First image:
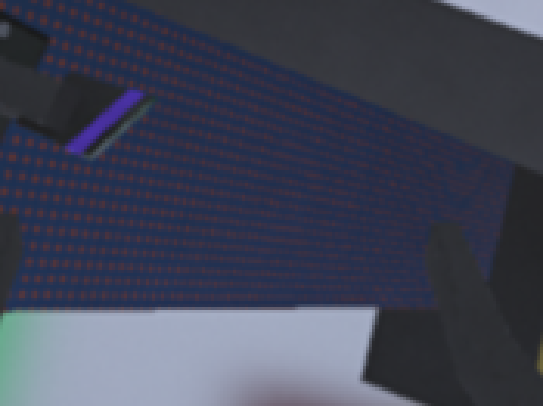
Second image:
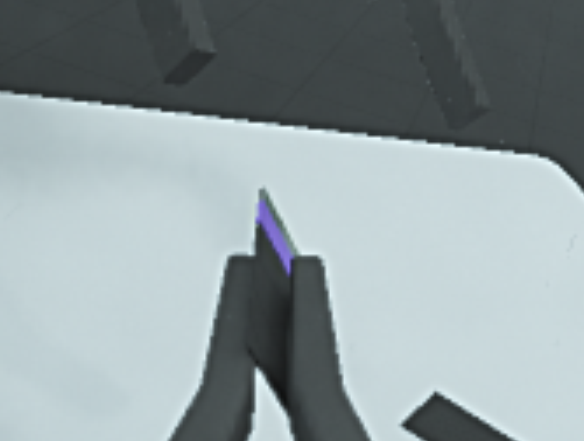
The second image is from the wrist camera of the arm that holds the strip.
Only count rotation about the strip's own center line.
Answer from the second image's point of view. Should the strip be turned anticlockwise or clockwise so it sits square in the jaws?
clockwise

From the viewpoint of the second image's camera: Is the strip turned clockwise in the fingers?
no

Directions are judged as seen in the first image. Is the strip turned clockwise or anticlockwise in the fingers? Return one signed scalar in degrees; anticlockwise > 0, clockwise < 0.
-25

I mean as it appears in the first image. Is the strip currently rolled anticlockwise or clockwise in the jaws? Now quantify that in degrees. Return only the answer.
25° clockwise
